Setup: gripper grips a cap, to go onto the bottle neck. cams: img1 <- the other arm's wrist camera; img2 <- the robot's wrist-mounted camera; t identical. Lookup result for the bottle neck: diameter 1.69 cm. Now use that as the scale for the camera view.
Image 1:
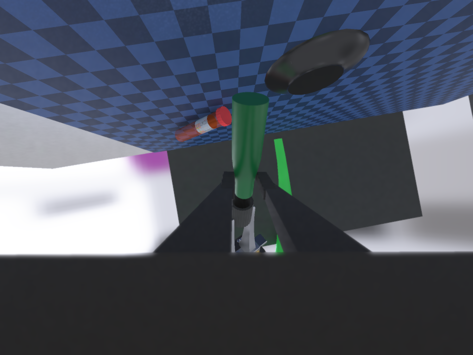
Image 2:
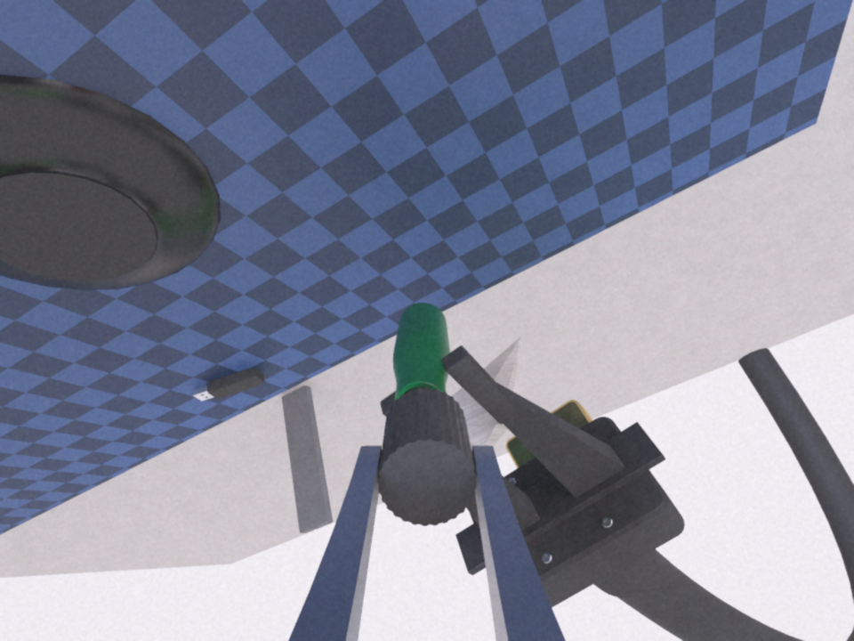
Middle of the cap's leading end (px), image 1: [242, 201]
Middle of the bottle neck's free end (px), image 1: [243, 192]
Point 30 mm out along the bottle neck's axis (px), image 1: [242, 211]
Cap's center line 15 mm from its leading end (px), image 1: [241, 210]
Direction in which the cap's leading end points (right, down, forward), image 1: [0.05, -0.74, -0.67]
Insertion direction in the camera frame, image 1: [0.03, -0.74, -0.68]
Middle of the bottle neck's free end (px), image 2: [420, 406]
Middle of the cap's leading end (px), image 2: [425, 424]
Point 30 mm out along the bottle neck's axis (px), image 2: [419, 458]
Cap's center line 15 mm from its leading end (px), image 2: [426, 451]
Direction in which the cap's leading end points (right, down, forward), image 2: [-0.02, -0.28, 0.96]
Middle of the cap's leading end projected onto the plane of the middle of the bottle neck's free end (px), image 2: [425, 406]
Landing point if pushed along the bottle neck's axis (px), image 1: [242, 193]
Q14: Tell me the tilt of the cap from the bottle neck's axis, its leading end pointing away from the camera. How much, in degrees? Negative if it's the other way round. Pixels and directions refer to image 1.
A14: 0
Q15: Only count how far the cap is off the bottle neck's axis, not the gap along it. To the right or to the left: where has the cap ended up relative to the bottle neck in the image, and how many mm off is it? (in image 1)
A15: To the left, 1.2 mm
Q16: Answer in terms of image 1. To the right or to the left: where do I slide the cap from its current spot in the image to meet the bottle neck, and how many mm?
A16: To the right, 1.2 mm
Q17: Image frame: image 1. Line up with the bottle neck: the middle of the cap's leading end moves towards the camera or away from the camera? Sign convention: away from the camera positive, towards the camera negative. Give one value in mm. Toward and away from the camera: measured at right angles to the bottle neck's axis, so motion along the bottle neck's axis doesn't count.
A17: 1.1
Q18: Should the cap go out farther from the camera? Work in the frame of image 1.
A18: Yes
